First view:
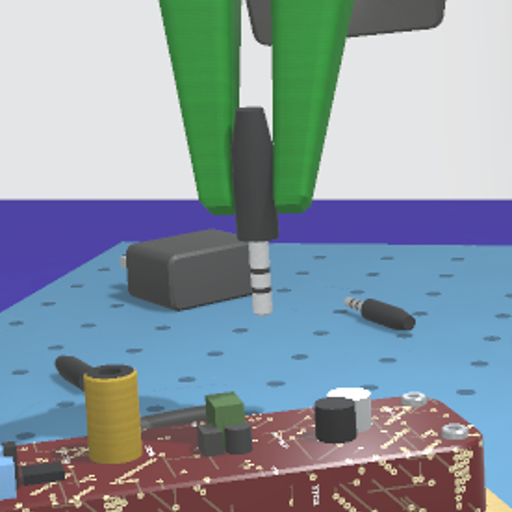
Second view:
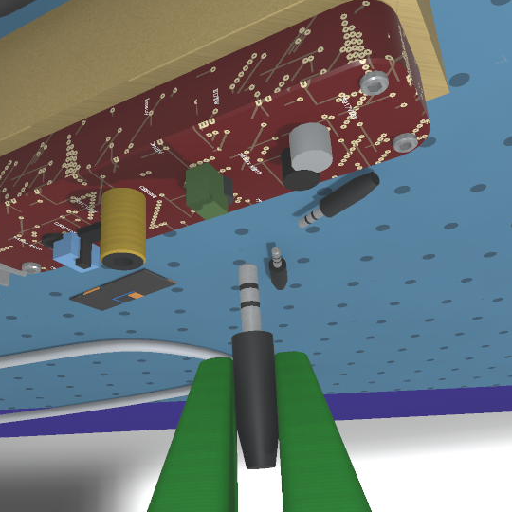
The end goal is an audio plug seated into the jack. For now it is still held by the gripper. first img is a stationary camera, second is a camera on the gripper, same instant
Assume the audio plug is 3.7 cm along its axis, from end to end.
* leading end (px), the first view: [263, 314]
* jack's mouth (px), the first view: [110, 371]
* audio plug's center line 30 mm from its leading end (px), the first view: [252, 148]
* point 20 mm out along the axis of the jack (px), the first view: [102, 260]
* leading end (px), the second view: [247, 265]
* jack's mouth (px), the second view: [122, 261]
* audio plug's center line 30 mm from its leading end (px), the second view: [258, 425]
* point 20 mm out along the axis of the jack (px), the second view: [121, 353]
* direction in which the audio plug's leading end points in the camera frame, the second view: [-0.06, -0.94, 0.33]
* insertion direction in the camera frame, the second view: [-0.06, -0.93, 0.37]
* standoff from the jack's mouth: 7.7 mm
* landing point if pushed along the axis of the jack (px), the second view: [245, 229]
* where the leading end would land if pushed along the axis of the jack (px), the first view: [265, 356]
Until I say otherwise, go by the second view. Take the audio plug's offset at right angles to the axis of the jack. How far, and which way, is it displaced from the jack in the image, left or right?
24.5 mm right
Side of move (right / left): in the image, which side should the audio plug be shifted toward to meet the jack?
Left
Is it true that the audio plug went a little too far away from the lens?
No
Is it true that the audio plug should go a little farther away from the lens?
Yes
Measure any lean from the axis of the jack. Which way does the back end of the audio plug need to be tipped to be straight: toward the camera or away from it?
The back end needs to be tipped toward the camera.
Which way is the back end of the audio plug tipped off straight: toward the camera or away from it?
The back end is tipped away from the camera.
